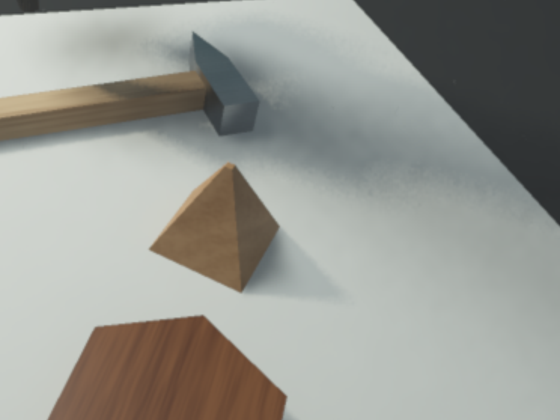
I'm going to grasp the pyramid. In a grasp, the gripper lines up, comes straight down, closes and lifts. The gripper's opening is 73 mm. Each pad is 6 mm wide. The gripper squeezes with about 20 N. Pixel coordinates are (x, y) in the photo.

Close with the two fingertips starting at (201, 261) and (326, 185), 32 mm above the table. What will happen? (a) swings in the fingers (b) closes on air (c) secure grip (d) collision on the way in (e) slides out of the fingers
b
